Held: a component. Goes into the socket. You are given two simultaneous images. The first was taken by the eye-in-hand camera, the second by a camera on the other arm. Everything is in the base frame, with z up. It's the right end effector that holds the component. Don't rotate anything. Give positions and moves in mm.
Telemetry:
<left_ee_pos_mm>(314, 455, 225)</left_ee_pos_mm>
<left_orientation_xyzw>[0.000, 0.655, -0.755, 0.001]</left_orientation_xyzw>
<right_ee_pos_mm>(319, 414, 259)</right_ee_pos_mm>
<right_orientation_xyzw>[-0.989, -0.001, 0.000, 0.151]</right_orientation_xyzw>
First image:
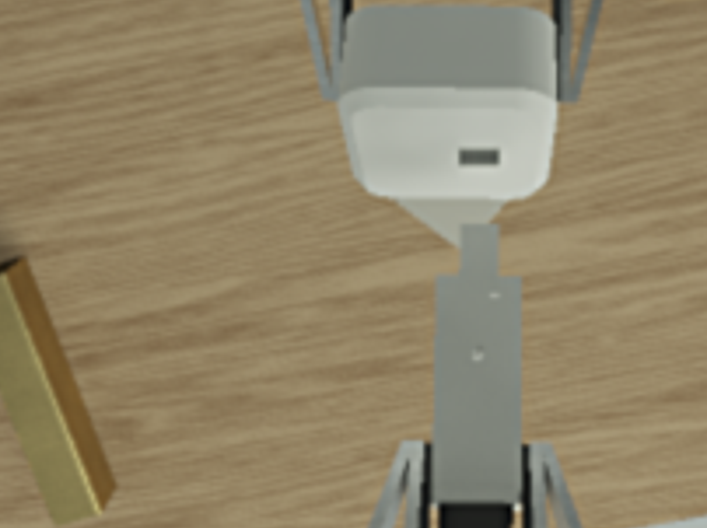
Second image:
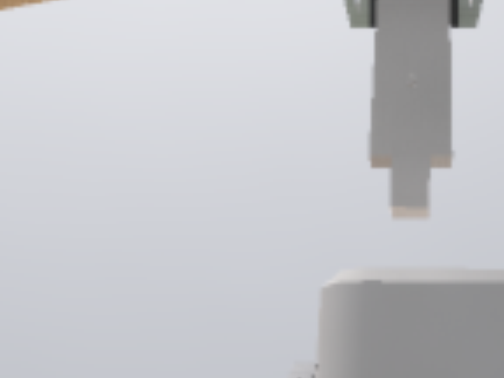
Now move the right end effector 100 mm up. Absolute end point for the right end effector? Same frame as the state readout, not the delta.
(319, 414, 359)

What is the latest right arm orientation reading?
[-0.989, -0.001, 0.000, 0.151]
